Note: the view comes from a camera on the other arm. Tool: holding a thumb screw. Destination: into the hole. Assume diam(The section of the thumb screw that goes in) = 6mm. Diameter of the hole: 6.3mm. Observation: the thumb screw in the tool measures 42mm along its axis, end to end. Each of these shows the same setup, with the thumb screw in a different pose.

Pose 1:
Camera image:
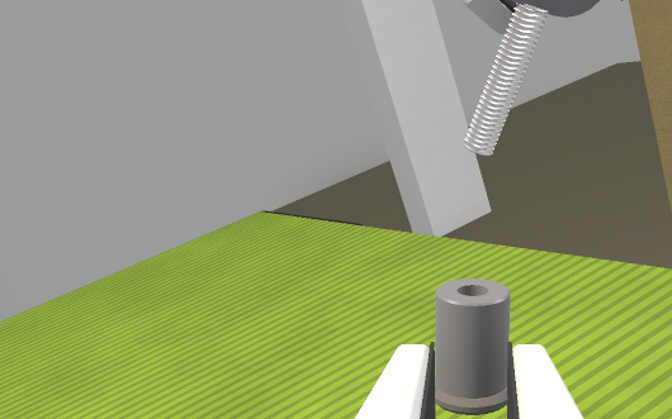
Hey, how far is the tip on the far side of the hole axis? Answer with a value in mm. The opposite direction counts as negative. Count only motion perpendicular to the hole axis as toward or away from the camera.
-3.3
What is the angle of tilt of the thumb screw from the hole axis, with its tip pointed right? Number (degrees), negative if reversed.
-20
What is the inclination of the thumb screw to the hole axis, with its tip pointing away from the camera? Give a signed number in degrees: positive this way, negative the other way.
10

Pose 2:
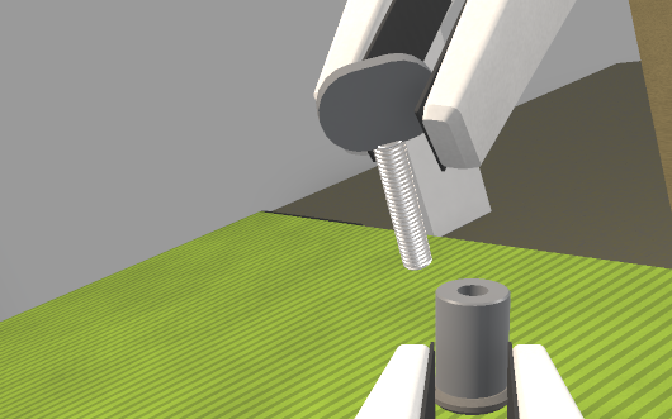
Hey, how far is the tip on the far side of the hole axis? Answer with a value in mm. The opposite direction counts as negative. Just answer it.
-0.4
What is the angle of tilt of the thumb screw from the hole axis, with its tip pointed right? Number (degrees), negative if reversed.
10
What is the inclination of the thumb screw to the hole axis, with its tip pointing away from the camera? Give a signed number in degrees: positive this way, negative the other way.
18

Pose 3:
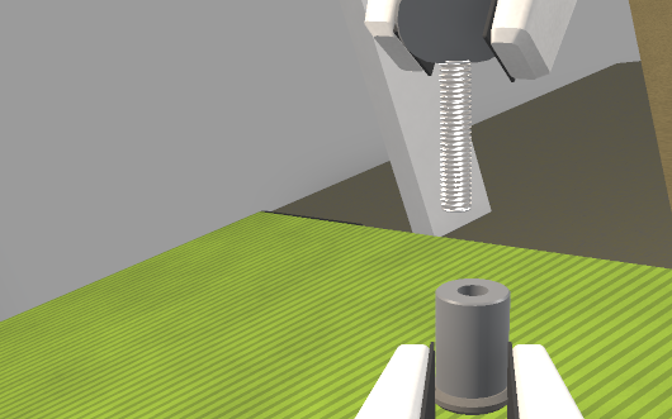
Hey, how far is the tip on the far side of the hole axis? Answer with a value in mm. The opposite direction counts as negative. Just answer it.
-1.9
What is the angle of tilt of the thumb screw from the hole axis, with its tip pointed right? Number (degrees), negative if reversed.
0
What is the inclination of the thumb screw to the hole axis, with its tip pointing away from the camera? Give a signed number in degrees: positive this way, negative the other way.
0

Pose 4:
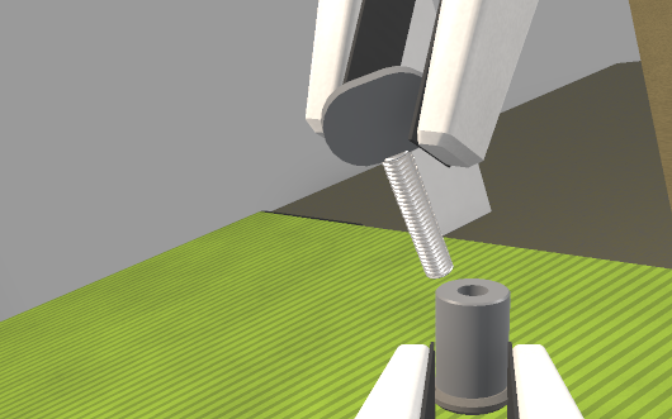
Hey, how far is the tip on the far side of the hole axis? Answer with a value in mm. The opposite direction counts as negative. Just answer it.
1.0
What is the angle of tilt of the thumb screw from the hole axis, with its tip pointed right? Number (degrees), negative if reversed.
17
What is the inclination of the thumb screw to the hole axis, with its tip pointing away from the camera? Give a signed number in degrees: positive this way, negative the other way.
16

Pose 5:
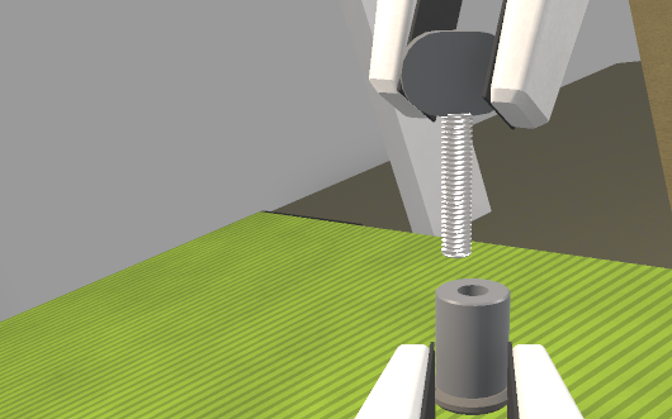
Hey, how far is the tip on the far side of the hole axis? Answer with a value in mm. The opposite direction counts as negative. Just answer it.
0.1
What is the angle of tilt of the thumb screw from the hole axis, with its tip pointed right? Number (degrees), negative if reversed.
0
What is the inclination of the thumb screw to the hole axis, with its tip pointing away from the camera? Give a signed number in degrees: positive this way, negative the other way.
0

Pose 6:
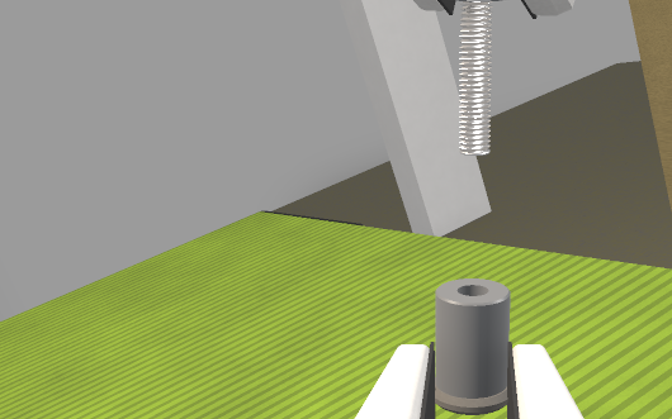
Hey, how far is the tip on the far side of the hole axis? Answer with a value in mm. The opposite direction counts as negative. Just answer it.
0.0
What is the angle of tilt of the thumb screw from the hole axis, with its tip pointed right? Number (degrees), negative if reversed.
0
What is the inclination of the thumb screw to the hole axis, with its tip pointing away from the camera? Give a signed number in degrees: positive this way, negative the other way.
0

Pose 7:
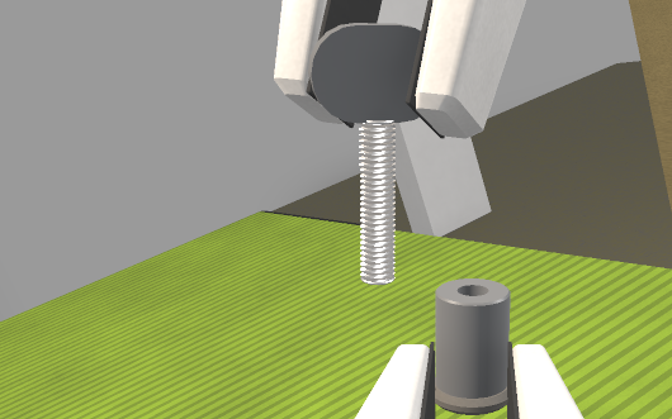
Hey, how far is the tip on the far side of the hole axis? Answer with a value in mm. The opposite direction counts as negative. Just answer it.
-22.1
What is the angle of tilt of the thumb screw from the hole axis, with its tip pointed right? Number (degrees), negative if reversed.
-2
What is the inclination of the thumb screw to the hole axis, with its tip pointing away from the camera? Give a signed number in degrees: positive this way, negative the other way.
1

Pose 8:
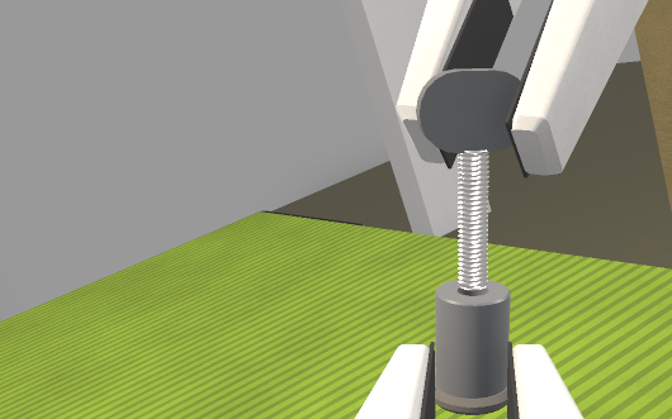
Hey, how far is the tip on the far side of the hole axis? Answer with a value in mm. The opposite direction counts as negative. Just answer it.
0.0
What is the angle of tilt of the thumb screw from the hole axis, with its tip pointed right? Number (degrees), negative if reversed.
0
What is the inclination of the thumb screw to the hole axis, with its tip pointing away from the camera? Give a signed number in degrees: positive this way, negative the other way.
0
